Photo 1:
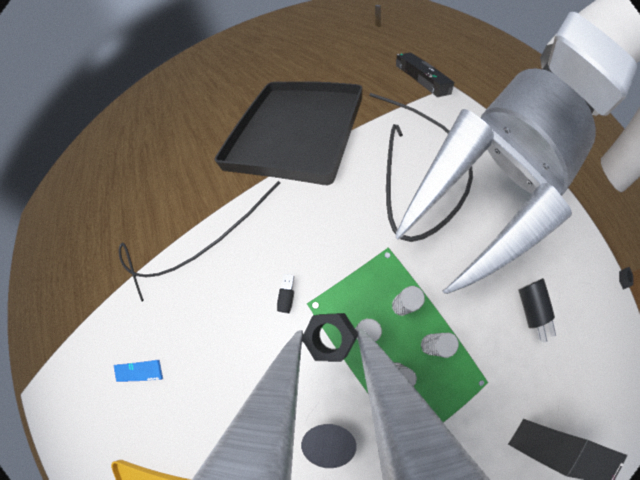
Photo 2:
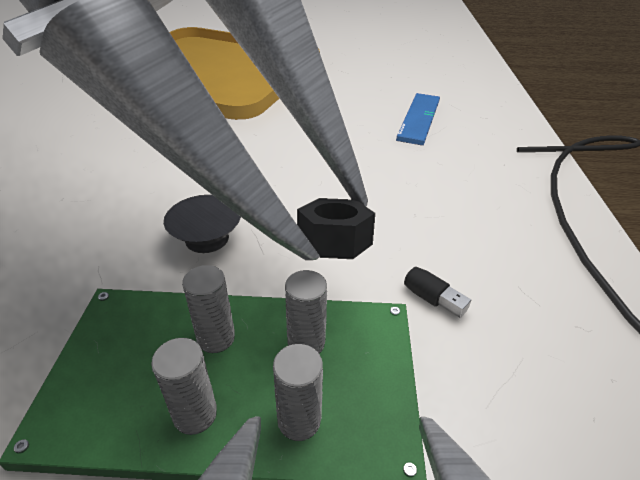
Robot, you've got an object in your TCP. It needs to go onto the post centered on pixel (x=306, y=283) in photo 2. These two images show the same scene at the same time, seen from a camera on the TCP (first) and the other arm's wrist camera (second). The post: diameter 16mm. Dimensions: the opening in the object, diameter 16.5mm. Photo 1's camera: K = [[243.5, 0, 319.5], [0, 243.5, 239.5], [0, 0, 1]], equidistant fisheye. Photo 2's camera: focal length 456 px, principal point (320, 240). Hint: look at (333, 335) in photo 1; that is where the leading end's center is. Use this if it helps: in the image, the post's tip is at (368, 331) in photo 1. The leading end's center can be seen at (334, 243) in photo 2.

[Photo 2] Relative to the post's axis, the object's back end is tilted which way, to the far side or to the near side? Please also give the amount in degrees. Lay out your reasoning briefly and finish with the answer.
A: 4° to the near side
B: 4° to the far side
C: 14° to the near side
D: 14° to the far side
If it were straight, the object would be seen about 49° from end-on
It's seen about 63° from end-on
Its back end leans 63 - 49 = 14° to the far side, so its leading end points to the near side
So: D
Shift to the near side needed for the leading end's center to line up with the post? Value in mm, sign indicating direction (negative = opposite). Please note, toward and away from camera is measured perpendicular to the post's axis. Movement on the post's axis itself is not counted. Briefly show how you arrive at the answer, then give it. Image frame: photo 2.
Leading end at (334, 243), post at (306, 283)
Gap along the axis ≈ 4.8 mm
Pushed straight on, it lands at (334, 252)
Its miss has a component of 32.3 px to the far side
Scale that way ≈ 1.84 px/mm
Offset = 32.3 / 1.84 = 17.6 mm
So: 17.6
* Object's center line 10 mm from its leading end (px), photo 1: (328, 337)
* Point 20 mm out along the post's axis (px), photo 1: (371, 330)
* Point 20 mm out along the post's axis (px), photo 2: (305, 243)
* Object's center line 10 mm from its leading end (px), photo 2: (335, 219)
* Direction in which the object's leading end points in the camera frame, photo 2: [-0.02, 0.90, 0.44]
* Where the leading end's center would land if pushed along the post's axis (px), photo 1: (334, 335)
